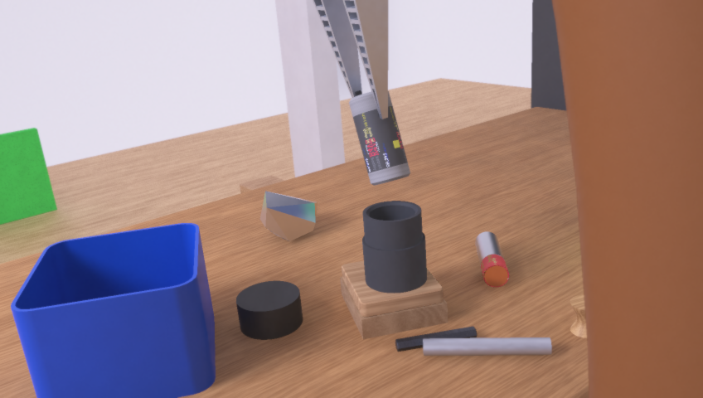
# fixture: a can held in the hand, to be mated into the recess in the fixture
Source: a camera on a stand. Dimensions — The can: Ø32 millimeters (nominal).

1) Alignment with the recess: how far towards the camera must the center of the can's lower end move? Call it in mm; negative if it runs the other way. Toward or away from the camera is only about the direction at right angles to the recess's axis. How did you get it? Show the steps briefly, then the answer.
Leading end at [391, 180], recess at [391, 210]
Gap along the axis ≈ 15.6 mm
Pushed straight in, it lands at [392, 199]
Its miss has a component of 11.2 px further from the camera
Scale that way ≈ 0.45 px/mm
Offset = 11.2 / 0.45 = 24.9 mm
Final answer: 24.9
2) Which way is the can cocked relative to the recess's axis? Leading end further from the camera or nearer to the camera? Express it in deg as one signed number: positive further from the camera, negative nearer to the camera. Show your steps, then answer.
If it were straight, the can would be seen about 72° from end-on
It's seen about 89° from end-on
Its rear end leans 89 - 72 = 17° further from the camera, so its leading end points nearer to the camera
Final answer: -17
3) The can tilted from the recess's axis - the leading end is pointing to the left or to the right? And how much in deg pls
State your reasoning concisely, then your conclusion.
Leading end at [391, 180]
50 mm back along its center line: [374, 118]
If it were straight, that would be at [387, 117]
The difference has a component of 13.0 px to the left
At about 1.31 px/mm, that's 13.0 / 1.31 = 9.9 mm
Its rear end leans asin(9.9 / 50) = 11° that way, so its leading end points to the right
Final answer: right, 11 degrees
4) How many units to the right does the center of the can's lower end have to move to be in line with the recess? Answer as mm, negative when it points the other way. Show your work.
Leading end at [391, 180], recess at [391, 210]
Gap along the axis ≈ 15.6 mm
Pushed straight in, it lands at [392, 199]
Its miss has a component of 1.2 px to the right
Scale that way ≈ 1.31 px/mm
Offset = 1.2 / 1.31 = 0.9 mm
Final answer: -0.9
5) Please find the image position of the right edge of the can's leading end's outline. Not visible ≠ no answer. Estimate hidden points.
[408, 176]
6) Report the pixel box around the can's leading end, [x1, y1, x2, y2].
[374, 176, 408, 185]
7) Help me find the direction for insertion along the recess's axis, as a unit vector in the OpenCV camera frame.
[0.08, 0.94, 0.34]
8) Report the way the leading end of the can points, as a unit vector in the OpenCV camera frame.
[0.26, 0.96, 0.03]
